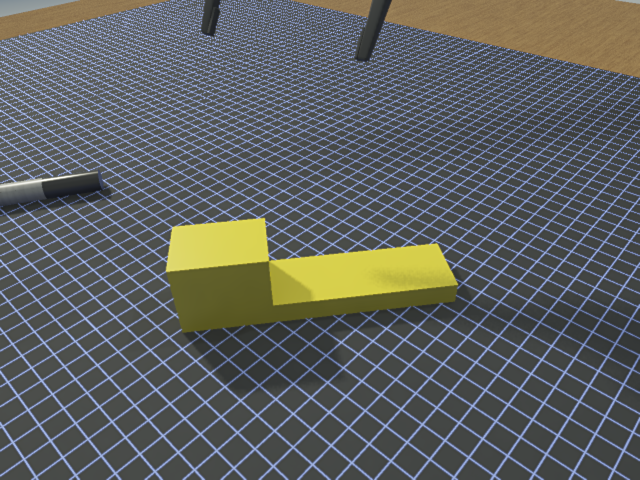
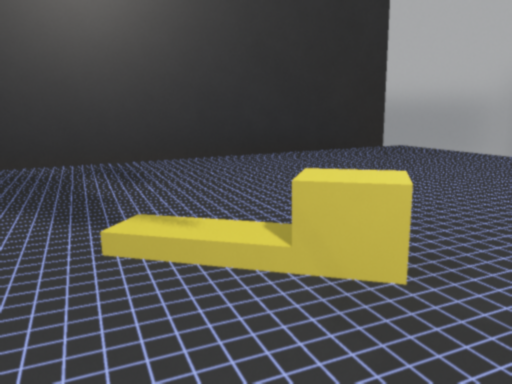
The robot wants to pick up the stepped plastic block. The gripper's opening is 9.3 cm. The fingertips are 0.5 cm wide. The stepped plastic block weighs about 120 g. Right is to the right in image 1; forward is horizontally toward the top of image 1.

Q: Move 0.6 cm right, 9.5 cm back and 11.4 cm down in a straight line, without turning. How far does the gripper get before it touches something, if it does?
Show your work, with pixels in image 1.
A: Path of the gripper's tip: [278, 46] to [294, 319]
Height above the table: 12.4 cm to 1.0 cm
After 11.7 cm, a finger hits the stepped plastic block at [219, 234].
Answer: About 11.7 cm
